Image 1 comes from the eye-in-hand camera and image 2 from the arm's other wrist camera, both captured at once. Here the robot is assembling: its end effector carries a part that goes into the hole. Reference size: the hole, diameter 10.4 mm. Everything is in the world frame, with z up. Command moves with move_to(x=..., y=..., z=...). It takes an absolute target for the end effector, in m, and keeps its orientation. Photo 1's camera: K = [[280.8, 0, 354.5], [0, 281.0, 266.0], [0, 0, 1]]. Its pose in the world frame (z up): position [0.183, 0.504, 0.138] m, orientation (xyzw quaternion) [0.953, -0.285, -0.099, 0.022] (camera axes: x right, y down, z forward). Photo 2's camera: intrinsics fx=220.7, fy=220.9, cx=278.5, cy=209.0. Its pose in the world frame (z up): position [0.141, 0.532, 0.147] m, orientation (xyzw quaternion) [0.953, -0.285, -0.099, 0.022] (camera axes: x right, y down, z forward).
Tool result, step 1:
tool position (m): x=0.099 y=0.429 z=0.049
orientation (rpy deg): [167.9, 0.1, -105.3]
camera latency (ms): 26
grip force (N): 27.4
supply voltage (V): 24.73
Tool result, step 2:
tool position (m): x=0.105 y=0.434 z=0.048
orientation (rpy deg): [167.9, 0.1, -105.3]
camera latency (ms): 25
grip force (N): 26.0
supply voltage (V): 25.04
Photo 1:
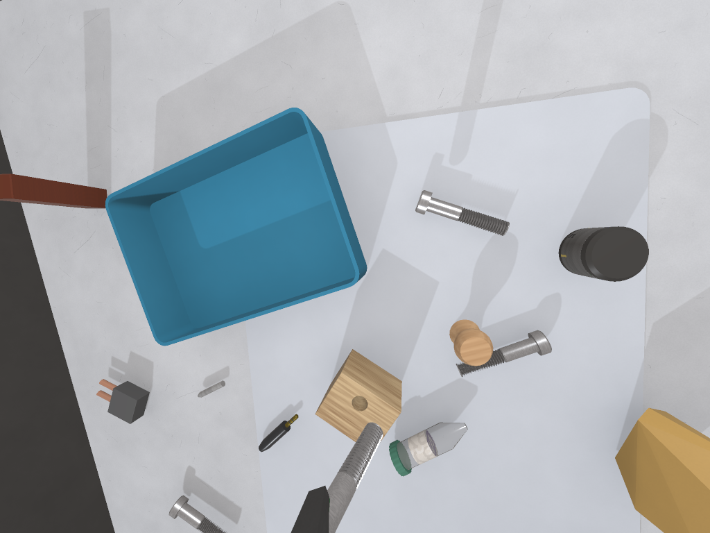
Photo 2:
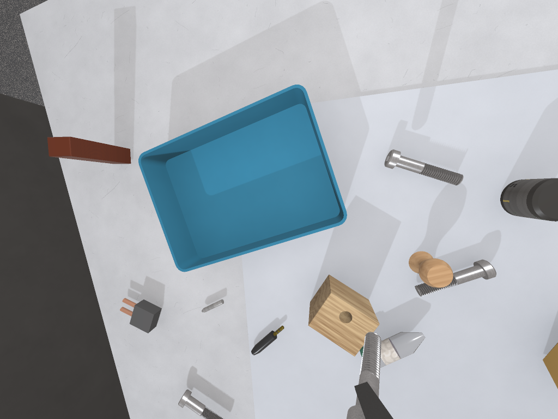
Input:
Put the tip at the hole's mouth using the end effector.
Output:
move_to(x=0.090, y=0.435, z=0.014)
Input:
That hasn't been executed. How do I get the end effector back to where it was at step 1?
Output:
move_to(x=0.099, y=0.429, z=0.049)
